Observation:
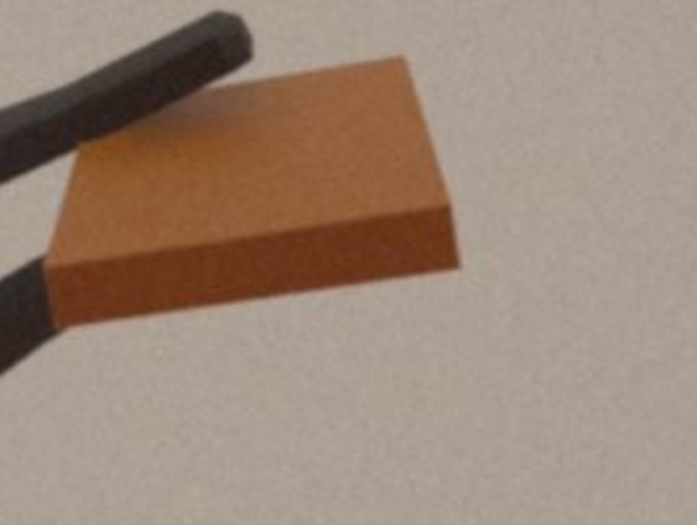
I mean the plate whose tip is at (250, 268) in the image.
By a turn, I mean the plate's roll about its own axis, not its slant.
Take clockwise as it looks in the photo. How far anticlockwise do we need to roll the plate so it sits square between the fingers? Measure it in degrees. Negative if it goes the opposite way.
+17

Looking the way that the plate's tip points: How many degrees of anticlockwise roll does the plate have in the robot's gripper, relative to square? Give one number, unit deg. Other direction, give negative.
+17

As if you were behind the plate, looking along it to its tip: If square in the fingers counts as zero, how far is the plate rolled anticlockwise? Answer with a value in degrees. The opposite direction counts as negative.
+17
